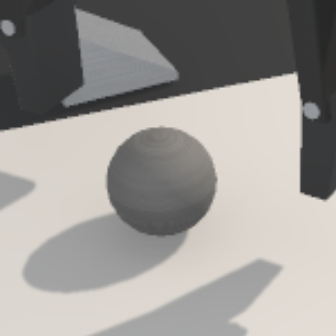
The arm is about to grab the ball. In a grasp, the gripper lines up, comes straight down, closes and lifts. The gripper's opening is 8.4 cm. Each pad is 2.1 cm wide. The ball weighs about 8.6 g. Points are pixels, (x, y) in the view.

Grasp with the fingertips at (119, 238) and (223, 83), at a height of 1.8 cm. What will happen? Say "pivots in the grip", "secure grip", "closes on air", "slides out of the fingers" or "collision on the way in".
secure grip
